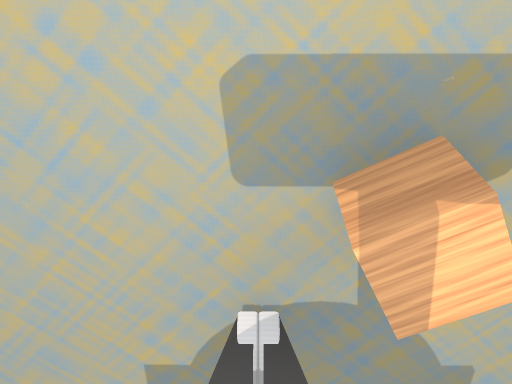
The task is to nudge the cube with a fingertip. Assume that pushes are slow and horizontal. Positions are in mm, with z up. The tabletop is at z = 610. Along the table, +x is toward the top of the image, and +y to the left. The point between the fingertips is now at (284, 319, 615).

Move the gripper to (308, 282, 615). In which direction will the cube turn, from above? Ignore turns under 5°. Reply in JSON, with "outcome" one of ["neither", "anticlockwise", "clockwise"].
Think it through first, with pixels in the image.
The push goes from (258, 320) to (392, 256).
In the image, it goes mostly right.
The center of mass is at (420, 234). Projected to the push's height, it's at (409, 213).
The push's line passes below the center of mass.
Pushing right, below the center of mass, turns it counterclockwise.
Answer: {"outcome": "anticlockwise"}

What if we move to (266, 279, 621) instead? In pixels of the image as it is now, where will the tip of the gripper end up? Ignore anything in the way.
(385, 375)
